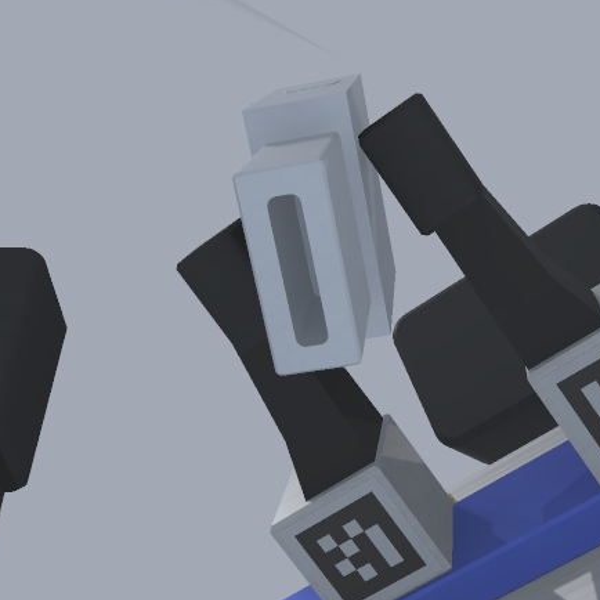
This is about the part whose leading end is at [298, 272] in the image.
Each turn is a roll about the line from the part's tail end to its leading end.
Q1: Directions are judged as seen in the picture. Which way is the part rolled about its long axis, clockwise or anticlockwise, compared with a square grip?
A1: clockwise
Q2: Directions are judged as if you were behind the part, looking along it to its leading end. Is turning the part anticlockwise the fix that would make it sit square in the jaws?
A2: no
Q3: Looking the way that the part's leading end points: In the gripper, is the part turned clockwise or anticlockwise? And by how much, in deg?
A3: anticlockwise, 25°
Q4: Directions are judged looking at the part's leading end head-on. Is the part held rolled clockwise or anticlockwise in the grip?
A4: clockwise
